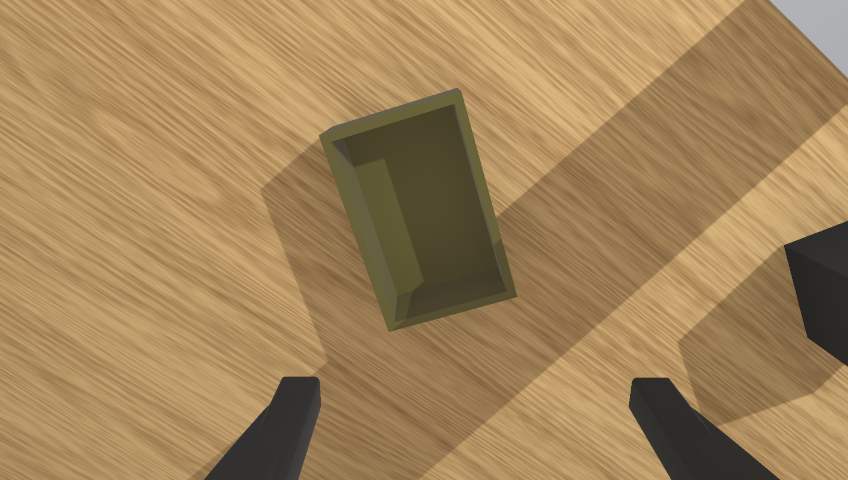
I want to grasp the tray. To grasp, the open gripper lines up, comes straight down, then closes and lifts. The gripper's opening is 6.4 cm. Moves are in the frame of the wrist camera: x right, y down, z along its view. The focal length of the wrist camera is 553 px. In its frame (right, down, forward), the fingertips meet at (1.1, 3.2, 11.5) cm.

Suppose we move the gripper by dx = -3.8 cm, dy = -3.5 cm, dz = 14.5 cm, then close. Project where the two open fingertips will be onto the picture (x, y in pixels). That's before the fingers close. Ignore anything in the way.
(296, 232) and (432, 233)

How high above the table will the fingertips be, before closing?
1.8 cm

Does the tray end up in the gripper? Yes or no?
Yes

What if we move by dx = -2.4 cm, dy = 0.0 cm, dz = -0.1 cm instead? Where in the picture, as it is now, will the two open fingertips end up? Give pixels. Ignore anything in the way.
(204, 393) and (516, 394)

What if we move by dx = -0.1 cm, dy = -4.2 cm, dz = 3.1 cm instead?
(341, 201) and (583, 201)

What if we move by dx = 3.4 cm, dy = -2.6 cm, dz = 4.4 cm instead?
(466, 259) and (689, 259)

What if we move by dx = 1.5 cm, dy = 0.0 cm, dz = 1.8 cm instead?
(398, 371) and (665, 372)
